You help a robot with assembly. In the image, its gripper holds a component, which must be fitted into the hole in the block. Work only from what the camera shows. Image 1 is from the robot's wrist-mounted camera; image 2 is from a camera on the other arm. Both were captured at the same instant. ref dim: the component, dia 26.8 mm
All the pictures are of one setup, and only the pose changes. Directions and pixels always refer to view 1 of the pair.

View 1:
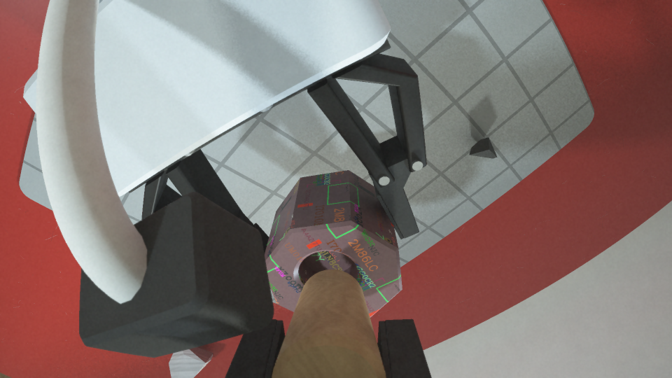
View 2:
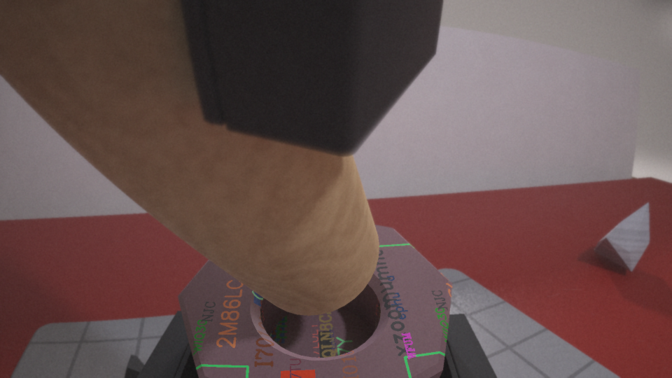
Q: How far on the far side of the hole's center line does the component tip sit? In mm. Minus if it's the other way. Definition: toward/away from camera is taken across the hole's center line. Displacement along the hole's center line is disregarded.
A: 2.1

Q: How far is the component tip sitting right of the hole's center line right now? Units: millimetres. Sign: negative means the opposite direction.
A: 2.2

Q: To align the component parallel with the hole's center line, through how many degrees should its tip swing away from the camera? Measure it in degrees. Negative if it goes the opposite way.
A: -30

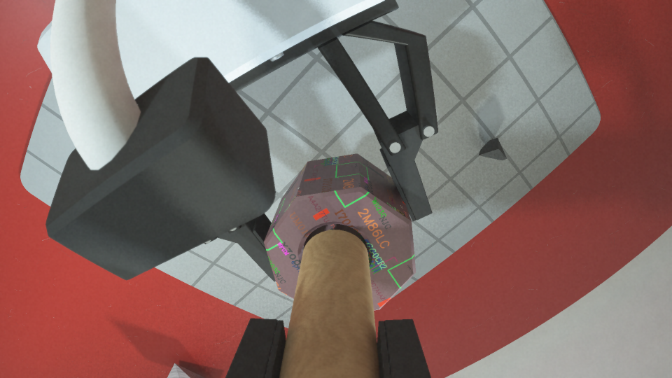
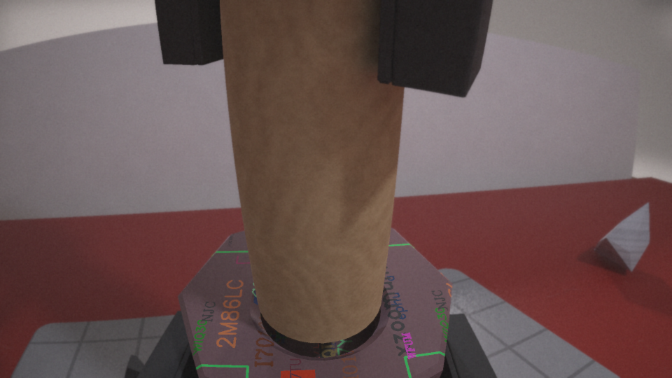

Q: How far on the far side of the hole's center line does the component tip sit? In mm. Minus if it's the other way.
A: 0.0

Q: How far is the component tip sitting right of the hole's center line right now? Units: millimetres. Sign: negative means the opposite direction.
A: 0.1

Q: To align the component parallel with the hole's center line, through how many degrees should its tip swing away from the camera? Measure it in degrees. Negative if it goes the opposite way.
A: 0

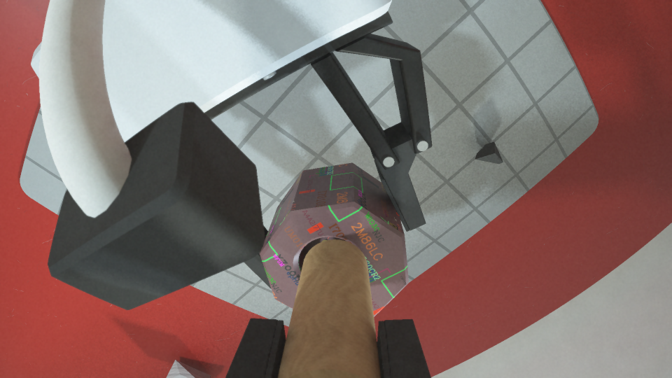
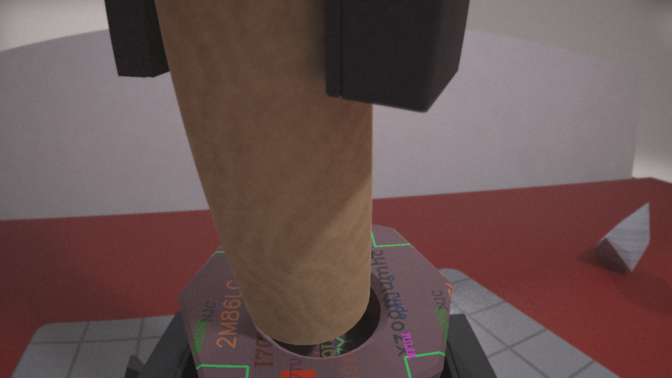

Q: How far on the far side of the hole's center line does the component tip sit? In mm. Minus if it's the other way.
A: -1.2

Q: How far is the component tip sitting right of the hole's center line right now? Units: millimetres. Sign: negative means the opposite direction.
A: 2.4

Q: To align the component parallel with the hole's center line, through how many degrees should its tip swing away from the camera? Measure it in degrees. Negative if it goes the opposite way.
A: -8

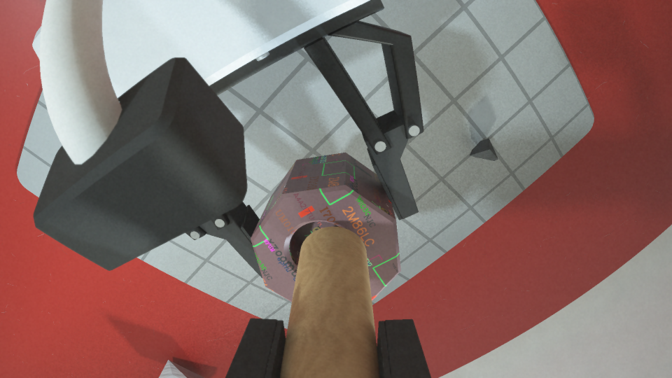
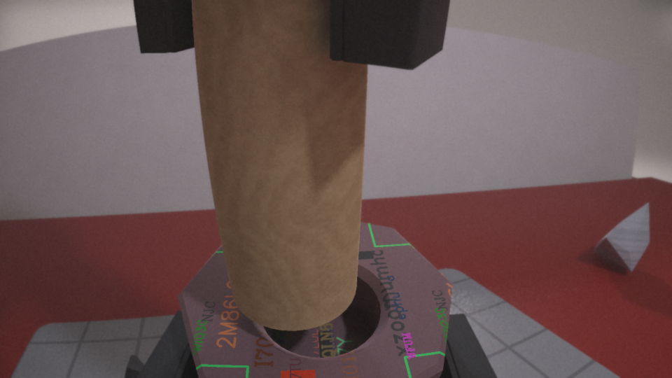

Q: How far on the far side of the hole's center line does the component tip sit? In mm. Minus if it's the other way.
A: -2.2

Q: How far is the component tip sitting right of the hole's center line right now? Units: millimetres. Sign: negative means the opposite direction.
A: 5.3

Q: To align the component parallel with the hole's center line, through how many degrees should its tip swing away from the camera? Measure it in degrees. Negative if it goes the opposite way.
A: 2

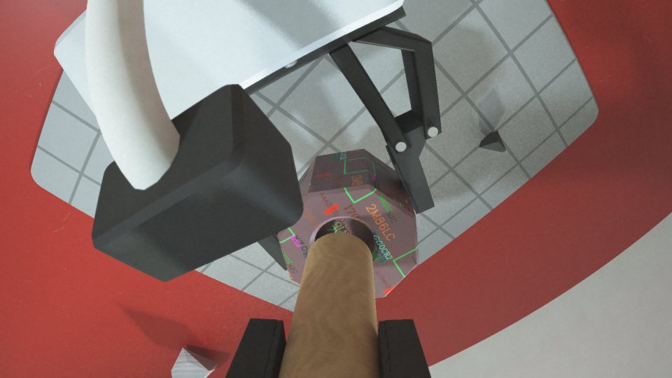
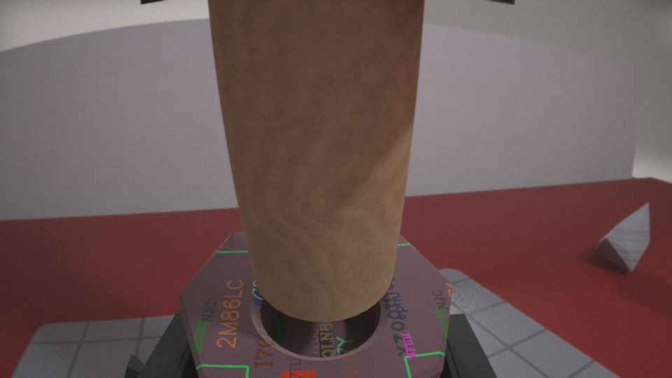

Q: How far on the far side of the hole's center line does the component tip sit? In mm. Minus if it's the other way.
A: -1.8

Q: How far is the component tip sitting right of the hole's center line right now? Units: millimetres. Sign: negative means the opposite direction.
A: -1.9

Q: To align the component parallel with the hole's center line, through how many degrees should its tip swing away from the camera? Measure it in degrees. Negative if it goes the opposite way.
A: -5
